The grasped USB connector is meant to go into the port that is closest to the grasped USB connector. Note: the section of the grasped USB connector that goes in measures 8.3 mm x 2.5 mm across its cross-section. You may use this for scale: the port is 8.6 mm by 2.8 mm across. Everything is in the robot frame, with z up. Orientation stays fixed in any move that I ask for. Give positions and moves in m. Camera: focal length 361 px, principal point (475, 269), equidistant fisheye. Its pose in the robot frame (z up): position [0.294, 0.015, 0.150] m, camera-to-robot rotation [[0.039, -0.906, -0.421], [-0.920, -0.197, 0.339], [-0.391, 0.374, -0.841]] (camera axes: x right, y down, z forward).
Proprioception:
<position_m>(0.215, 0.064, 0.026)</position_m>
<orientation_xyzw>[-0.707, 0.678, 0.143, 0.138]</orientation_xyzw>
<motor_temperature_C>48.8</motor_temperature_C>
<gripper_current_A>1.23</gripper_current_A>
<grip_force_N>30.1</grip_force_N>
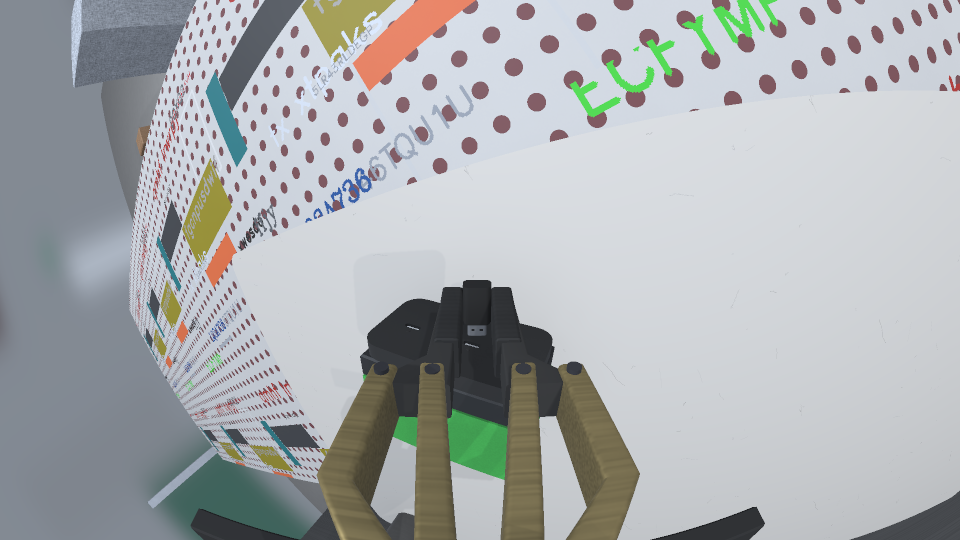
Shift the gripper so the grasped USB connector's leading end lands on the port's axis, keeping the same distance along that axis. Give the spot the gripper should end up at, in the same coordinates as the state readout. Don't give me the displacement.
(0.215, 0.066, 0.025)
